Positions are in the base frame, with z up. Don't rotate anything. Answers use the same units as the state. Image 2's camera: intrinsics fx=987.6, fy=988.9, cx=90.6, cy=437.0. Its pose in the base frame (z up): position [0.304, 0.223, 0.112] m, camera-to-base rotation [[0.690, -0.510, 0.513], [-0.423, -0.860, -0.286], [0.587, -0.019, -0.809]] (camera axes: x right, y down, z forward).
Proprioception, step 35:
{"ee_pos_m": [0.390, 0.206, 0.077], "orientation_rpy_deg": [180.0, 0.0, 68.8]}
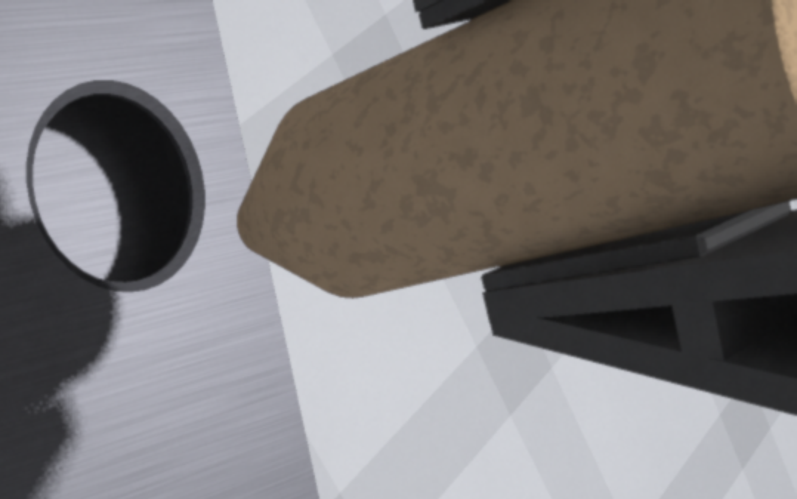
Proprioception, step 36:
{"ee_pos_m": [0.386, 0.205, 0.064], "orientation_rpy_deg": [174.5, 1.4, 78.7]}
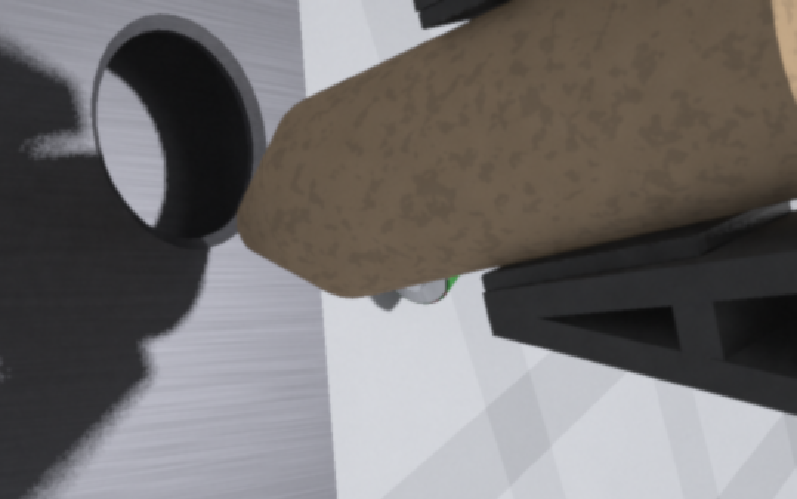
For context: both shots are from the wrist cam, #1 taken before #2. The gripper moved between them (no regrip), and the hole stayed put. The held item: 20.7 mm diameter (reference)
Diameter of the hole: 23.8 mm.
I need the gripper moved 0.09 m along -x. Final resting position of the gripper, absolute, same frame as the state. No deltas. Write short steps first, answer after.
Now at [0.386, 0.205, 0.064]
Move by [-0.090, 0.000, 0.000]
x: 0.386 - 0.090 = 0.296
y: 0.205 + 0.000 = 0.205
z: 0.064 + 0.000 = 0.064
=> [0.296, 0.205, 0.064]
